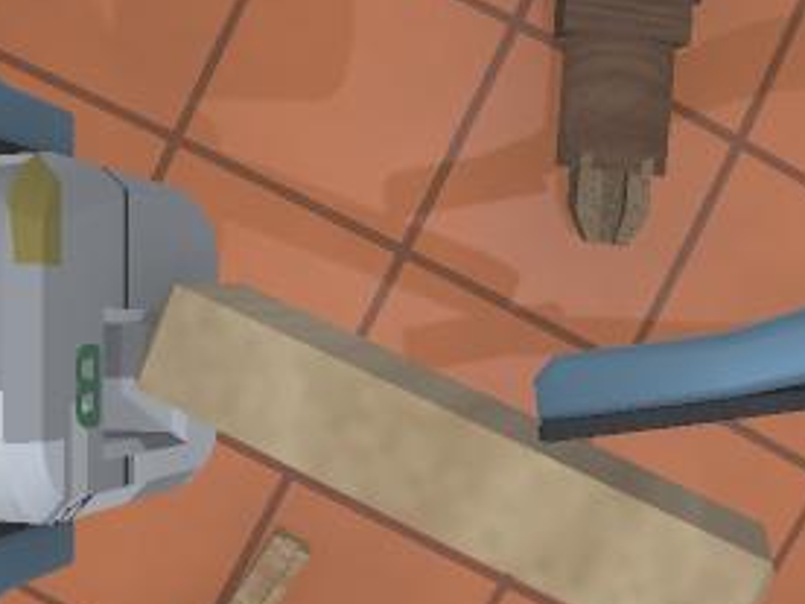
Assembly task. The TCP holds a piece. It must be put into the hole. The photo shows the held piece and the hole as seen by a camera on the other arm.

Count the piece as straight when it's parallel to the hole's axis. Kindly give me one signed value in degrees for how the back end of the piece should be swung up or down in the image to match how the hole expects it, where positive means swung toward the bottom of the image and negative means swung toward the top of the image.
-24°
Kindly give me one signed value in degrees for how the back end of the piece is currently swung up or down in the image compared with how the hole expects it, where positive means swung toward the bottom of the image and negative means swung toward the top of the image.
+24°
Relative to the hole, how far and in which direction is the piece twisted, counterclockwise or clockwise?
It's twisted 3° counterclockwise.
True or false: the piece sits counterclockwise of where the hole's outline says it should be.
True.
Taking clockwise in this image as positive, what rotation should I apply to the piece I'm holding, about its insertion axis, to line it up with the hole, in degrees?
+3°
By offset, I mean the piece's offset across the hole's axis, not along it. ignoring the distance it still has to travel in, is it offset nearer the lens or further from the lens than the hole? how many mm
further from the lens, 4.1 mm
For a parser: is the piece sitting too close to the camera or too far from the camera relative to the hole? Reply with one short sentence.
It is too far from the camera.
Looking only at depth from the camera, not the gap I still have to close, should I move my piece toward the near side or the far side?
Toward the near side.
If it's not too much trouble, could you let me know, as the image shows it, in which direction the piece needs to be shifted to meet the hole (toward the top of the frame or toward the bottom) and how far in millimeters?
Toward the bottom of the frame, 5.2 mm
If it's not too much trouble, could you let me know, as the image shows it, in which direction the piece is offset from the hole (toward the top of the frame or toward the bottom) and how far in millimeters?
Toward the top of the frame, 5.2 mm
